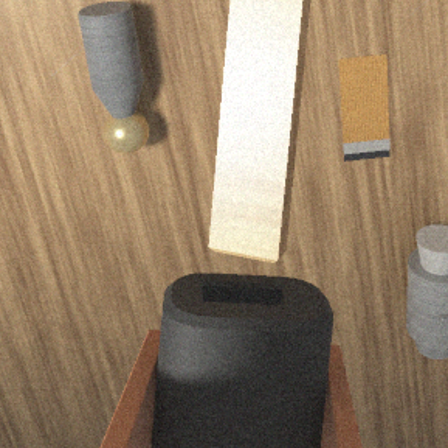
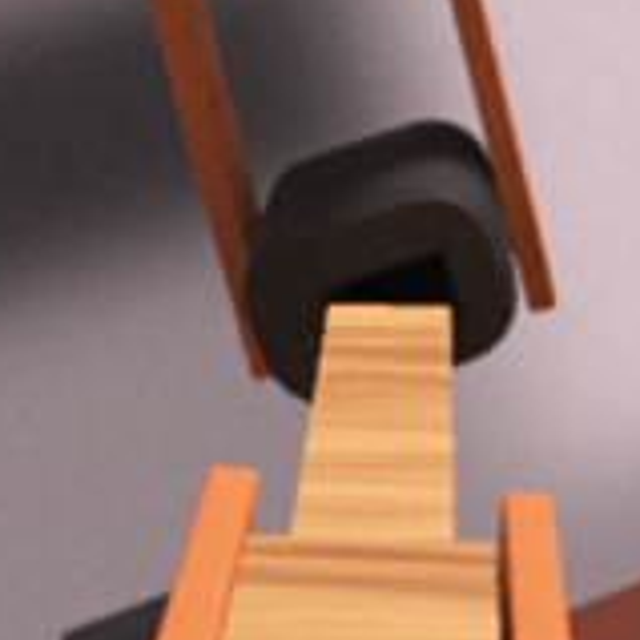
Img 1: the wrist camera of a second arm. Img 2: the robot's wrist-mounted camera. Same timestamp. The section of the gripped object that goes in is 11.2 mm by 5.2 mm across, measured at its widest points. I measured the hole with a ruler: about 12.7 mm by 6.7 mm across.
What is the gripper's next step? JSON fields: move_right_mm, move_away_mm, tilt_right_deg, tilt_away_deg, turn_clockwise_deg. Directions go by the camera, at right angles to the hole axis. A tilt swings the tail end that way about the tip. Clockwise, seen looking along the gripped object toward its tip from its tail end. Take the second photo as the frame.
{"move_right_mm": 0.0, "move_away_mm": -0.1, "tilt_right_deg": 0, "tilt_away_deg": 0, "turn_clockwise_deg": -21}
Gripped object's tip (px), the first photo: [247, 253]
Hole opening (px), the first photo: [243, 292]
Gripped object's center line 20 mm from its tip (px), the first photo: [259, 127]
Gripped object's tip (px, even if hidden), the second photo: [389, 330]
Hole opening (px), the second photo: [390, 305]
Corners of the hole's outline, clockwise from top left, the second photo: [317, 294], [440, 252], [463, 316], [340, 357]
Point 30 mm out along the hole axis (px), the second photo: [381, 440]
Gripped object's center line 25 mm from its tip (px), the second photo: [380, 446]
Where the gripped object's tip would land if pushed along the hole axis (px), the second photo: [390, 306]
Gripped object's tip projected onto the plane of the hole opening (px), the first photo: [243, 292]

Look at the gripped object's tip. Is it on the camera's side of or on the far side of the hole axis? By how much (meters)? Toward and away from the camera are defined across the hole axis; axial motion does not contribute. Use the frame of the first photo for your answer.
0.000 m
